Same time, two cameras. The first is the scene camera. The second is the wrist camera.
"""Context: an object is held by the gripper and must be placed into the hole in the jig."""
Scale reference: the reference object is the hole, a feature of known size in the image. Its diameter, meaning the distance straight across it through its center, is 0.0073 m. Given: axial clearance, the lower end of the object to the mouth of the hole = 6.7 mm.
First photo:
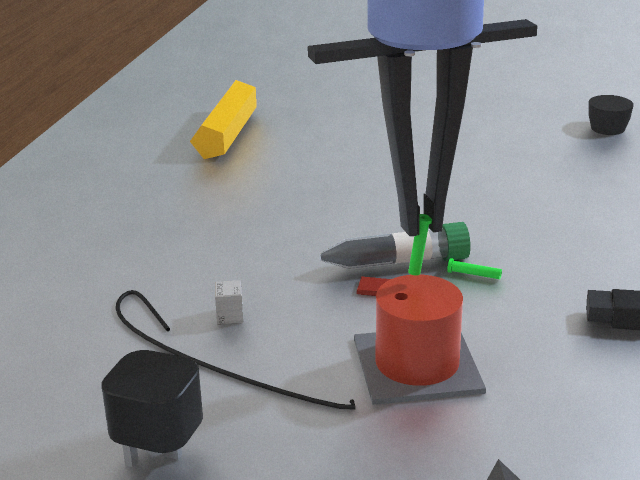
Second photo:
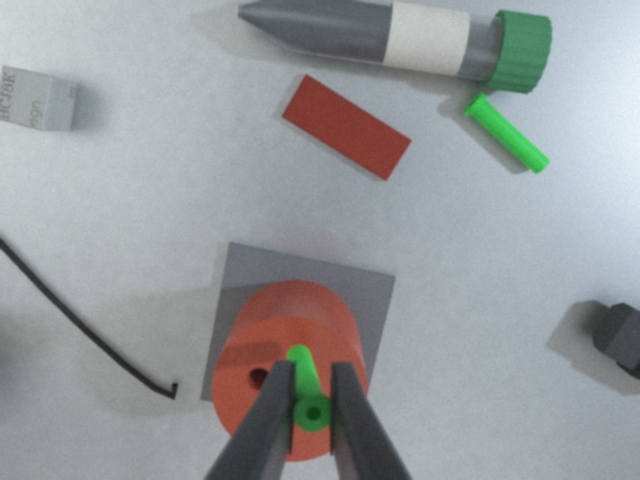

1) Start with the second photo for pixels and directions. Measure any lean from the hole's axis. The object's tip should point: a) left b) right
b
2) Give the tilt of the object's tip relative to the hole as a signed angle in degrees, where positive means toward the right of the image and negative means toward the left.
-7.9°
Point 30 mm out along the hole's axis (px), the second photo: [245, 432]
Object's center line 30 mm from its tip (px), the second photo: [311, 406]
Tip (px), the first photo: [414, 272]
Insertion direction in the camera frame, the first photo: [0.02, 0.87, 0.49]
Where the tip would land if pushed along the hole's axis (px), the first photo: [414, 283]
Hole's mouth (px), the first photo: [401, 296]
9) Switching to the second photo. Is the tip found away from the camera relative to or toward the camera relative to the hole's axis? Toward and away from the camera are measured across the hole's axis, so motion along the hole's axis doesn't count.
Toward
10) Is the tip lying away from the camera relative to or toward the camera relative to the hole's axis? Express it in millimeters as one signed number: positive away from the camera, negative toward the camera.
-12
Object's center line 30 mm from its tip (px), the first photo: [422, 223]
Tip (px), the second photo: [298, 356]
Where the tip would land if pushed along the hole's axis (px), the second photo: [299, 347]
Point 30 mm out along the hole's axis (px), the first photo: [402, 247]
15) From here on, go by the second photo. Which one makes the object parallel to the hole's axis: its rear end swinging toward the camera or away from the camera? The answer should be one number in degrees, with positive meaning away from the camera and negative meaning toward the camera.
1.6
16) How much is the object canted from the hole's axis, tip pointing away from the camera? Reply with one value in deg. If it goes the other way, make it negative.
1.6
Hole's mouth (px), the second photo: [259, 379]
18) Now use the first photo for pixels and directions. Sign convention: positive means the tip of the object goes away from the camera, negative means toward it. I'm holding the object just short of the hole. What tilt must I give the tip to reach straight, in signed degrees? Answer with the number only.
3.5
